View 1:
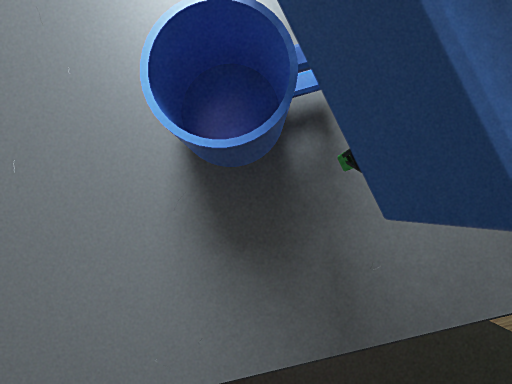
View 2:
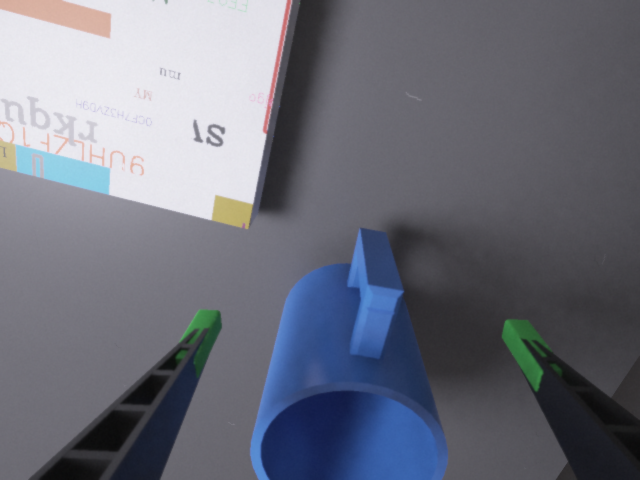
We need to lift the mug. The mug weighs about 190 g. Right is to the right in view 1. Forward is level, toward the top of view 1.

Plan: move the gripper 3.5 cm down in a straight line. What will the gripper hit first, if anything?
Nothing
